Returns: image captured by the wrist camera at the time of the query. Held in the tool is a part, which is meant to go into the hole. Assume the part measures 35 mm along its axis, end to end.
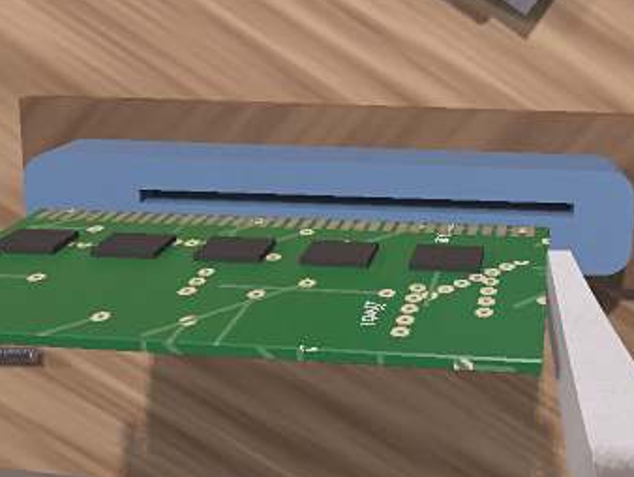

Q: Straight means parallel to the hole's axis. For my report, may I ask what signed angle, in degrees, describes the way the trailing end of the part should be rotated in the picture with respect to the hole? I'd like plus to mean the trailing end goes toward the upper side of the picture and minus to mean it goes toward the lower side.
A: +4°

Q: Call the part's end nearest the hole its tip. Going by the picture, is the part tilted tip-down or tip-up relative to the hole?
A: tip-up

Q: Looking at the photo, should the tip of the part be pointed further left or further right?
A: It should be pointed further left.

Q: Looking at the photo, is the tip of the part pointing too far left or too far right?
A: It's pointing too far right.

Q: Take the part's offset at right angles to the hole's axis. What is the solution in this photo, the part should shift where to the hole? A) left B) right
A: B

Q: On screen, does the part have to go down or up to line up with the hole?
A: Down

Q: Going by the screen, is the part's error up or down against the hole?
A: The error is up on the screen.

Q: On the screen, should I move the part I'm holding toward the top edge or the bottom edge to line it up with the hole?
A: bottom

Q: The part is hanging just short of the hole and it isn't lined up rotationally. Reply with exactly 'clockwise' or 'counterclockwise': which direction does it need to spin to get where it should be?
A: clockwise
